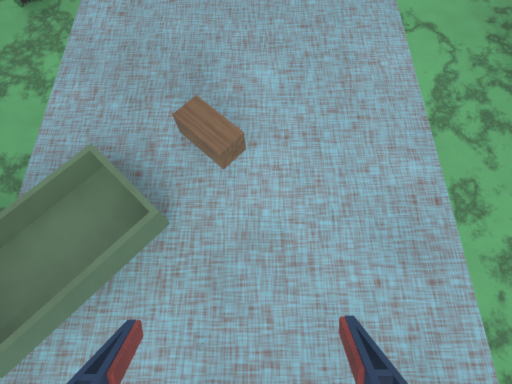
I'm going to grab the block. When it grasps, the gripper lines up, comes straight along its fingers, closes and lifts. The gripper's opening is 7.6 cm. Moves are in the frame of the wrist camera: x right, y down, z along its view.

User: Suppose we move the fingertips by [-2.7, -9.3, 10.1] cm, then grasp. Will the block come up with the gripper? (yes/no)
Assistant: yes

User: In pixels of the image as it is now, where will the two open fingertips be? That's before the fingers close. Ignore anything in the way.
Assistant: [156, 135] and [263, 132]

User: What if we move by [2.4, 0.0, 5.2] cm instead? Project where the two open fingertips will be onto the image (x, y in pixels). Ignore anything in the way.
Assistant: [219, 287] and [356, 284]

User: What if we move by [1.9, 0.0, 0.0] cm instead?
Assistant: [190, 327] and [387, 324]
